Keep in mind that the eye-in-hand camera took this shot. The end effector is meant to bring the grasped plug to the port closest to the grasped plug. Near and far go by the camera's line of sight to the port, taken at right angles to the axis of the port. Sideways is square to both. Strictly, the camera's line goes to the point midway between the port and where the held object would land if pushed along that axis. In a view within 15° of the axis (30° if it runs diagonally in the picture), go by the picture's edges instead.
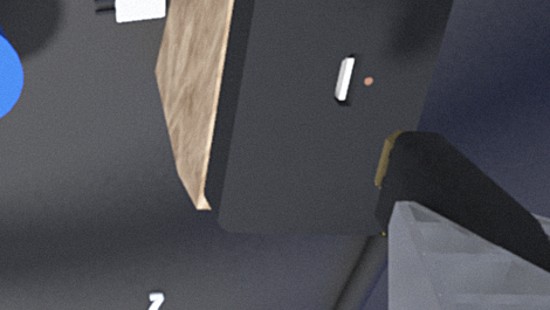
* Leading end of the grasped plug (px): (391, 160)
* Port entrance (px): (347, 80)
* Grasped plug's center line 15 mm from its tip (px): (419, 192)
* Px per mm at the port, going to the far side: 3.4
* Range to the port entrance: 20.5 cm
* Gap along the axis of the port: 44.0 mm
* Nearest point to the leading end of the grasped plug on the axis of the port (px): (444, 145)
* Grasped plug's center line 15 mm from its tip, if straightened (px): (431, 193)
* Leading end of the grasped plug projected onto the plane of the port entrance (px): (306, 92)

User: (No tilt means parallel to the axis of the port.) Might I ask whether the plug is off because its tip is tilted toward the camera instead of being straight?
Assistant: No

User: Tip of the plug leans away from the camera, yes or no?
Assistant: Yes

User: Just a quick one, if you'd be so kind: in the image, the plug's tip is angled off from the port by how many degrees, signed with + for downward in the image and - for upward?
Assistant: -5°

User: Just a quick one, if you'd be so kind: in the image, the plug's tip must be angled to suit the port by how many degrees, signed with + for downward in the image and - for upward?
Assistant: +5°

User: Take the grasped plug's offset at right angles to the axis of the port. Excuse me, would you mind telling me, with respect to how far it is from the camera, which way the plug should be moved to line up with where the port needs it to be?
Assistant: Farther from the camera

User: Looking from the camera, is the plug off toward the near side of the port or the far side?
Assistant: Near side
